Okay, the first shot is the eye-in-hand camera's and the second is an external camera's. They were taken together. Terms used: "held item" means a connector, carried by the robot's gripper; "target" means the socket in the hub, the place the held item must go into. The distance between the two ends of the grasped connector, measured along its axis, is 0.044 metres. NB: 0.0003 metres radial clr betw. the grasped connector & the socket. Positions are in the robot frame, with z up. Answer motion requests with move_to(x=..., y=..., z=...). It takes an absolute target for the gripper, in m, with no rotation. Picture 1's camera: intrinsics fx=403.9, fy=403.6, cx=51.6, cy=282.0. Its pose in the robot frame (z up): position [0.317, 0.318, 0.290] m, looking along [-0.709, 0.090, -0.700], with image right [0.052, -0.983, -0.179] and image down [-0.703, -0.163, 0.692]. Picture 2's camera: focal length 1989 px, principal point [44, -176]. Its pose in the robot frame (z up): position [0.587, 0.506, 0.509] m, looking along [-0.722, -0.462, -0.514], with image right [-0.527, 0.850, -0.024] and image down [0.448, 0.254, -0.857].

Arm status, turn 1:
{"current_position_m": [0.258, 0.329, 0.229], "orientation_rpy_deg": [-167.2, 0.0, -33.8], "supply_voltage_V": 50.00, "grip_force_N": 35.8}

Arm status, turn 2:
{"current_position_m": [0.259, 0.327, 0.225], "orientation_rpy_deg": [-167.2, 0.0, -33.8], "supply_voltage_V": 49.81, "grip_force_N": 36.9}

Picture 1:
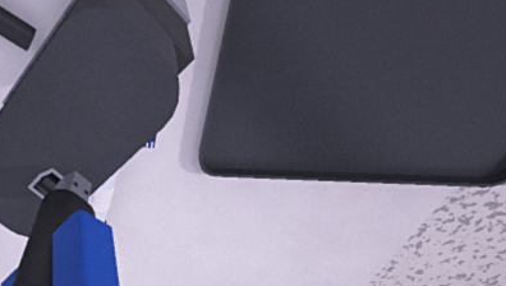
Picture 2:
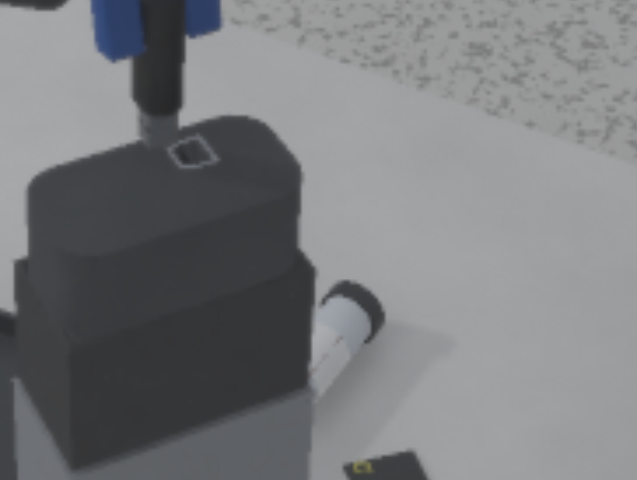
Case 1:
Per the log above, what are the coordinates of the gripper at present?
[0.259, 0.327, 0.225]
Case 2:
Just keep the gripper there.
move_to(x=0.259, y=0.327, z=0.225)
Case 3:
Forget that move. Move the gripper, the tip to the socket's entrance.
move_to(x=0.254, y=0.334, z=0.220)
